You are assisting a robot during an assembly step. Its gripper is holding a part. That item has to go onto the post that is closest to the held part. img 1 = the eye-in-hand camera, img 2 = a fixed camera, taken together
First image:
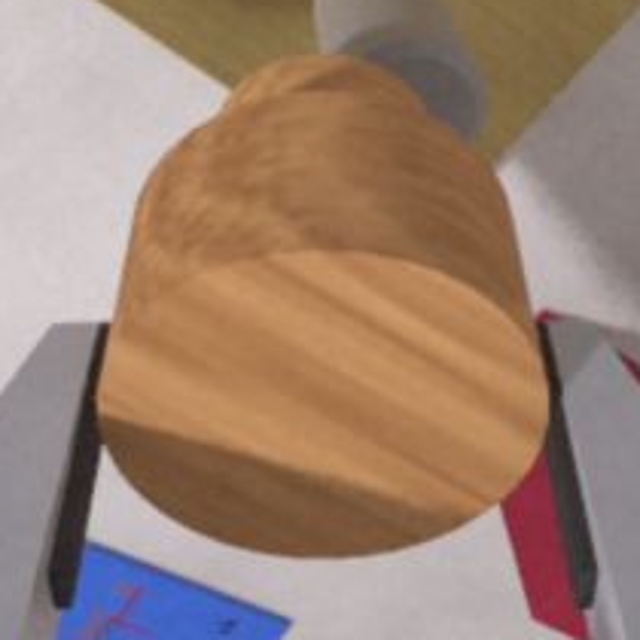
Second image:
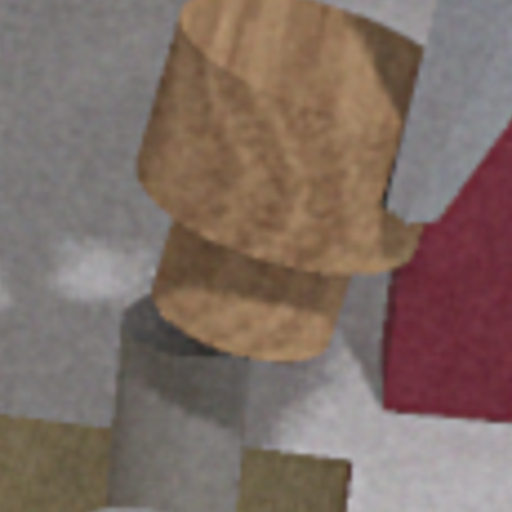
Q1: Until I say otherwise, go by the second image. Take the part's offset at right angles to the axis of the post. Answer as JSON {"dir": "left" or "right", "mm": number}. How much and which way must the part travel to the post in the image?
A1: {"dir": "left", "mm": 8.4}
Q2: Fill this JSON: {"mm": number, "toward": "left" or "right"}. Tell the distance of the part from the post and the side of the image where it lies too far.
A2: {"mm": 8.4, "toward": "right"}
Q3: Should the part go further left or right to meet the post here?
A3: left
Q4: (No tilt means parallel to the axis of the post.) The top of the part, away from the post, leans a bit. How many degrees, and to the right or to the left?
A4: 10° to the right
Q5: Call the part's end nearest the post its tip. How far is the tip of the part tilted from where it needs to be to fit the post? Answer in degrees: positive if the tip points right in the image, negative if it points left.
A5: -10°
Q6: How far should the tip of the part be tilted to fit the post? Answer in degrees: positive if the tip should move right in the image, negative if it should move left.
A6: +10°
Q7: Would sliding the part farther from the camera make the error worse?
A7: No
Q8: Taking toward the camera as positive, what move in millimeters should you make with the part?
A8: -10.5 mm
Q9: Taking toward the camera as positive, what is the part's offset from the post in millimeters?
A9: 10.5 mm
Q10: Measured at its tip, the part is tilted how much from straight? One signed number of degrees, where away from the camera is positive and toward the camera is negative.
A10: -2°
